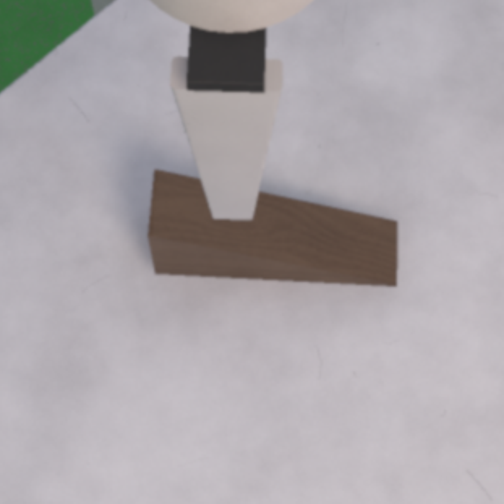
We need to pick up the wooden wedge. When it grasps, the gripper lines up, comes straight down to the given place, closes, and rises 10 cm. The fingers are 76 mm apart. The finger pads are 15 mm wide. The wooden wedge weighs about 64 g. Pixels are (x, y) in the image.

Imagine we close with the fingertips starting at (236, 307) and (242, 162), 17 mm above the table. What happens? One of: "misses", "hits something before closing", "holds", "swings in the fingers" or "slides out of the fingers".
holds
